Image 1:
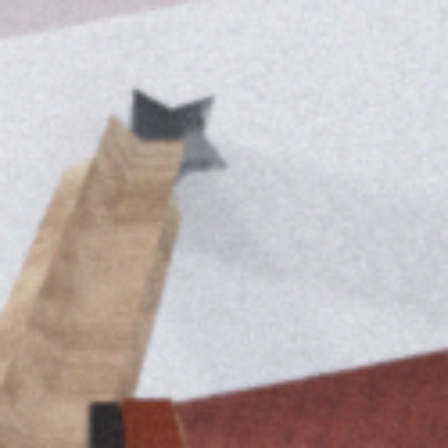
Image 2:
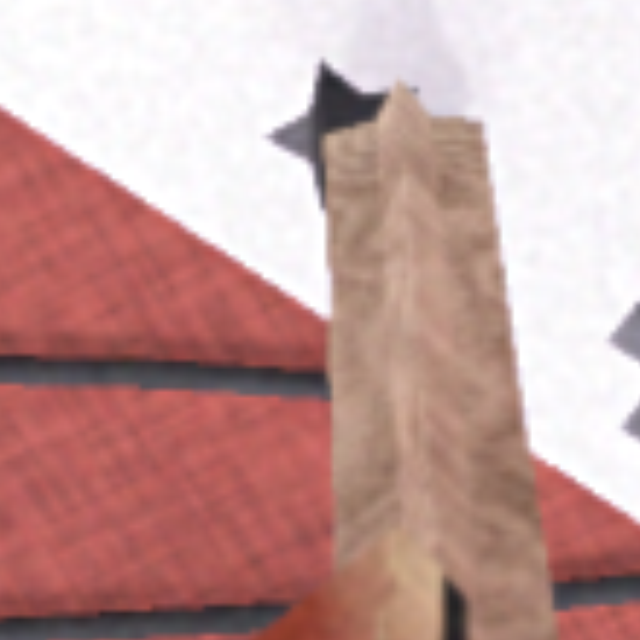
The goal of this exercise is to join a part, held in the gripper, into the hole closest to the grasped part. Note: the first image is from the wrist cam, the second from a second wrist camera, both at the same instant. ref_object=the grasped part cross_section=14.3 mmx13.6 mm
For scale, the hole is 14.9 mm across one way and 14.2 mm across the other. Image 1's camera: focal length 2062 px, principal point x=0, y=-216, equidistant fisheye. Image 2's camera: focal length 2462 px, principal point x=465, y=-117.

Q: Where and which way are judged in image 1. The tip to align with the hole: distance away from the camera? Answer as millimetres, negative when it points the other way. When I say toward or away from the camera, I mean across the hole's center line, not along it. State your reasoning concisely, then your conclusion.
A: Image 1: tip at x=130, y=174, hole at x=167, y=143
Image 2: tip at x=406, y=149, hole at x=348, y=136
Let g be the gap along the axis, d the offset away from image 1's camera, and s the offset to the right in image 1
s ≈ -4.3 mm
In image 1 it looks 3.2 mm out along the axis: 0.42 g + 0.91 d + 0.02 s = 3.2
In image 2 it looks 1.0 mm out along the axis: 0.37 g - 0.69 d - 0.62 s = 1.0
Solving: g = 1.2 mm, d = 3.1 mm
Answer: -3.1
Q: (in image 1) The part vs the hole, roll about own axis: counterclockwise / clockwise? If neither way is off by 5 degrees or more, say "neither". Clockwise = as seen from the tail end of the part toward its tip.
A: clockwise
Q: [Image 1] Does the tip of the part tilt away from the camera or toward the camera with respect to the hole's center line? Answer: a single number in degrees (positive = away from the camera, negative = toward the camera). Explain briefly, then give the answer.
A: Tip at x=130, y=174
50 mm back along its center line: x=60, y=375
If it were straight, that would be at x=139, y=417
The difference has a component of 43.0 px toward the camera
At about 9.53 px/mm, that's 43.0 / 9.53 = 4.5 mm
Its tail end leans asin(4.5 / 50) = 5° that way, so its tip points away from the camera
Answer: +5
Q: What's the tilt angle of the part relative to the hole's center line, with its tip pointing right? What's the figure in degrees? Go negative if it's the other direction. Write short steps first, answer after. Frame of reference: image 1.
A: Tip at x=130, y=174
50 mm back along its center line: x=60, y=375
If it were straight, that would be at x=139, y=417
The difference has a component of 76.1 px left
At about 11.37 px/mm, that's 76.1 / 11.37 = 6.7 mm
Its tail end leans asin(6.7 / 50) = 8° that way, so its tip points right
Answer: +8
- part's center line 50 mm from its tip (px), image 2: x=437, y=516
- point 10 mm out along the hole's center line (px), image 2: x=346, y=180
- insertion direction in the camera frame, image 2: [-0.03, -0.27, 0.96]
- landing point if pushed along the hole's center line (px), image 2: x=405, y=144
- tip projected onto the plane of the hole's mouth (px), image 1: x=129, y=170
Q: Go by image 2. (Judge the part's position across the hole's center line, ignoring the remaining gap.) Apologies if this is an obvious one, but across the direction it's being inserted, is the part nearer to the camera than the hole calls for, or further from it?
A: further
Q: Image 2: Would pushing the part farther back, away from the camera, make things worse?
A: Yes
